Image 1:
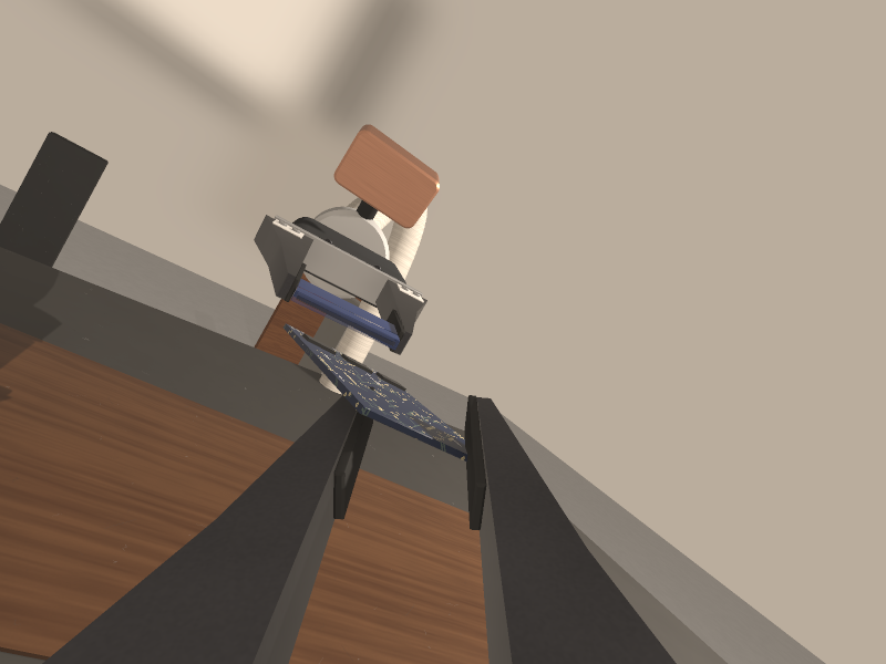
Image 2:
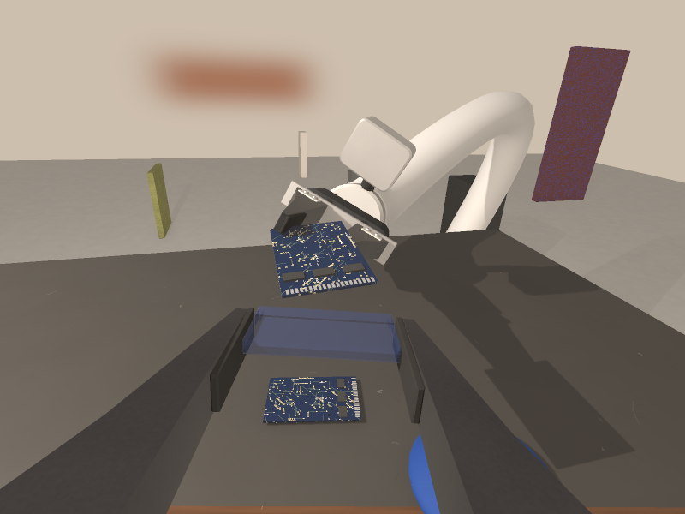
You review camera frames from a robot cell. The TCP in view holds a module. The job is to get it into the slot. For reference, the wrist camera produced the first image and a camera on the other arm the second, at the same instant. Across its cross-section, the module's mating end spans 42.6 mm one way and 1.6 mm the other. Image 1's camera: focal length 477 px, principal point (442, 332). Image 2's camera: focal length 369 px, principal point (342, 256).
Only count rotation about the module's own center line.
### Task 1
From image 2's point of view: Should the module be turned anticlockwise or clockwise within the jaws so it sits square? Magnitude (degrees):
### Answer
31 deg clockwise

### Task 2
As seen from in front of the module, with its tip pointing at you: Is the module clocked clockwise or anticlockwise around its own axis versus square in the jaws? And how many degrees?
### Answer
31 deg anticlockwise

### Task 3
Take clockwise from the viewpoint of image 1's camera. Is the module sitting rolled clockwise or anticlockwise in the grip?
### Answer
clockwise

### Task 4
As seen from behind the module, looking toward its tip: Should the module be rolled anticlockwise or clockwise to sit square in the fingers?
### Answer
anticlockwise
